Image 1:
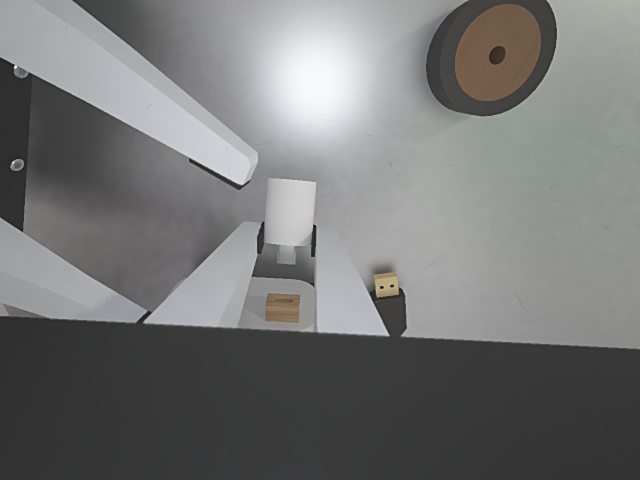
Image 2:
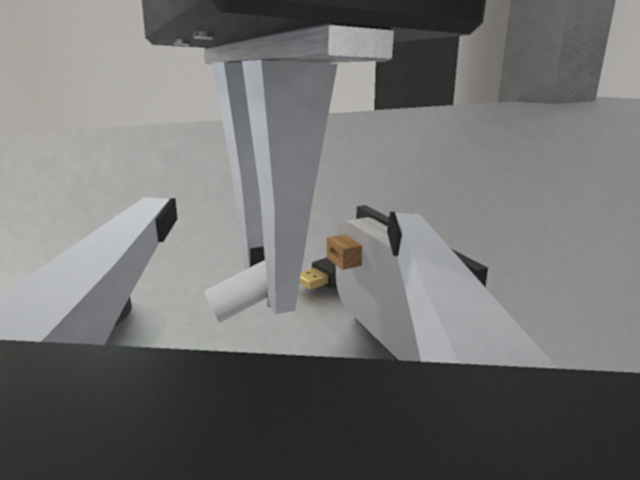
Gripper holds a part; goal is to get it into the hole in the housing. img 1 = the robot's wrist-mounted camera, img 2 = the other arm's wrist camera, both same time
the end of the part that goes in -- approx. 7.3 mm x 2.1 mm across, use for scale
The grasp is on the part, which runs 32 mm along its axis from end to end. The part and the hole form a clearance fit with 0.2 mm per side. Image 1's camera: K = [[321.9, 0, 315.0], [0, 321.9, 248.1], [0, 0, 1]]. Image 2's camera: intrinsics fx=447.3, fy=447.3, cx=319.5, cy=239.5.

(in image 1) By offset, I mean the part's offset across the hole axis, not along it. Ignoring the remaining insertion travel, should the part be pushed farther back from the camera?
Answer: No.
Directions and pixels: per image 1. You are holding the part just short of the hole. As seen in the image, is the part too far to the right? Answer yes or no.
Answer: Yes
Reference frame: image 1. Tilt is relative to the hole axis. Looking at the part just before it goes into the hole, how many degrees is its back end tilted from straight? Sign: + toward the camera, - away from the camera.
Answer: -18°
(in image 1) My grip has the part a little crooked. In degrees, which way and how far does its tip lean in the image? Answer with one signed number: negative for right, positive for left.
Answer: 2°
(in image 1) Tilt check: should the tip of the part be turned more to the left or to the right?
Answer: right
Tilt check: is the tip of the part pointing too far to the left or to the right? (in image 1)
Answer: left
